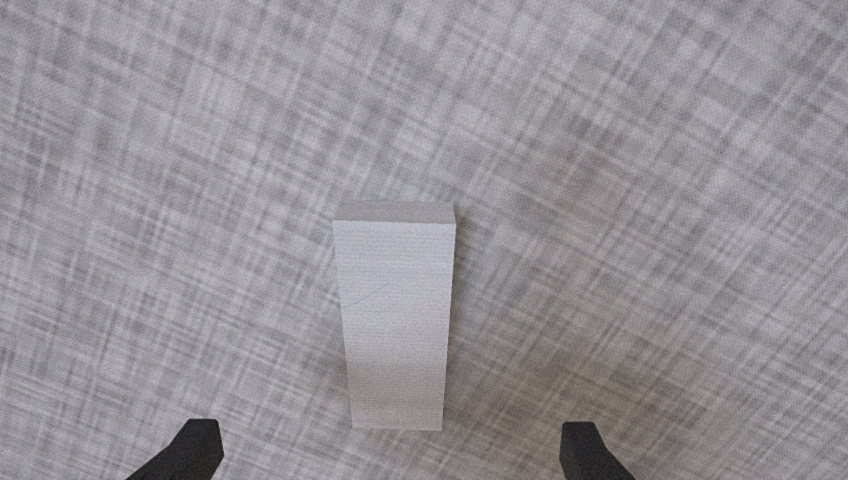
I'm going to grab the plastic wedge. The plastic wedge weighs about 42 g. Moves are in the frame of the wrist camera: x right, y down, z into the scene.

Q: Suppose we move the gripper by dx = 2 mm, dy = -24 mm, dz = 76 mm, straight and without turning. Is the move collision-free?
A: No.

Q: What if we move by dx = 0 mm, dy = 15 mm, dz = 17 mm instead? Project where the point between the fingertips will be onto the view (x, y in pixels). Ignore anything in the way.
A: [395, 469]

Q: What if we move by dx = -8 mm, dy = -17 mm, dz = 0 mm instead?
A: [353, 359]
